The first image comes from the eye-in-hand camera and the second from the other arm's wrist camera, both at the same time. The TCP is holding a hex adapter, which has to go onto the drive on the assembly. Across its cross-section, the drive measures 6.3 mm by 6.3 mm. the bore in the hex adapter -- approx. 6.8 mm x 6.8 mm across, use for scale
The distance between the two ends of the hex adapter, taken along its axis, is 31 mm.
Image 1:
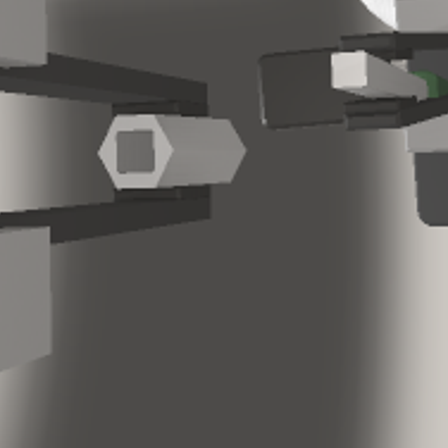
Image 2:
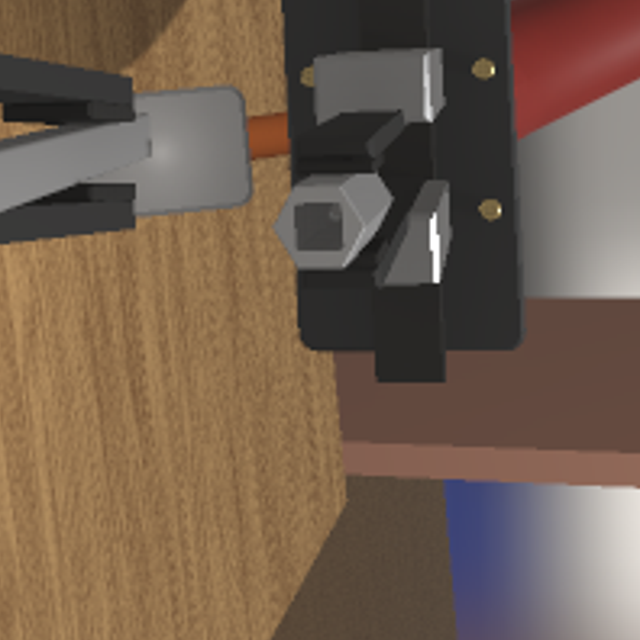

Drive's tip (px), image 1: (348, 69)
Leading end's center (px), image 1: (213, 151)
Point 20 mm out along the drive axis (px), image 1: (320, 59)
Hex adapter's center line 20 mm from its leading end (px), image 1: (166, 151)
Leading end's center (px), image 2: (318, 227)
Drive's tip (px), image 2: (129, 135)
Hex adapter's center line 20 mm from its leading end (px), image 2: (341, 208)
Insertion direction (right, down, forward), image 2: [-0.21, 0.02, -0.98]
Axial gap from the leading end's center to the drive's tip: 0 mm
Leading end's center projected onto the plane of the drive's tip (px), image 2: (318, 227)
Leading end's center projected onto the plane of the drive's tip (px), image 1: (214, 151)

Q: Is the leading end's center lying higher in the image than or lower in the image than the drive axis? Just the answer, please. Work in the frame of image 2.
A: Lower

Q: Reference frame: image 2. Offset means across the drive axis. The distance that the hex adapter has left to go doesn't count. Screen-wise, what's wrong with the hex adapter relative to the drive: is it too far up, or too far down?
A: It's too far down on the screen.

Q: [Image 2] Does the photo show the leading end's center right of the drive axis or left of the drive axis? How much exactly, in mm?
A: 27 mm right

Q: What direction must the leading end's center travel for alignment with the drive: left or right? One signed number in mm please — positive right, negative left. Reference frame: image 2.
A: -27

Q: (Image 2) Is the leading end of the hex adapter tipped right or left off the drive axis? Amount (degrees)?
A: 2° left

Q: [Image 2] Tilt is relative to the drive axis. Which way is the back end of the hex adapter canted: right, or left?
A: It's canted right.

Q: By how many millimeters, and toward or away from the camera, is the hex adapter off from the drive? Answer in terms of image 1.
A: 23 mm away from the camera.

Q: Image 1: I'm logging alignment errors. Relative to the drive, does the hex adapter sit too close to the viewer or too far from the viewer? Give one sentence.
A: It sits too far from the viewer.

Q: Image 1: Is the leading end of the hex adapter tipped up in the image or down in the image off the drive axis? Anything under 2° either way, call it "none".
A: none

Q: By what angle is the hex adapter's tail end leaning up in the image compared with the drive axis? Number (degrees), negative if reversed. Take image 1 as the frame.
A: -1
